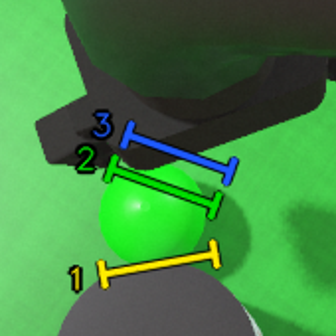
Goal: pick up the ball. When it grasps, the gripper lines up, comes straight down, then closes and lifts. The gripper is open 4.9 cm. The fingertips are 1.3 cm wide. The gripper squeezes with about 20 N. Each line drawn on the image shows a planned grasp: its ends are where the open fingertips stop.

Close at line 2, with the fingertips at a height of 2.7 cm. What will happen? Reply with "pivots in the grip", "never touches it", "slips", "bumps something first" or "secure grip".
secure grip
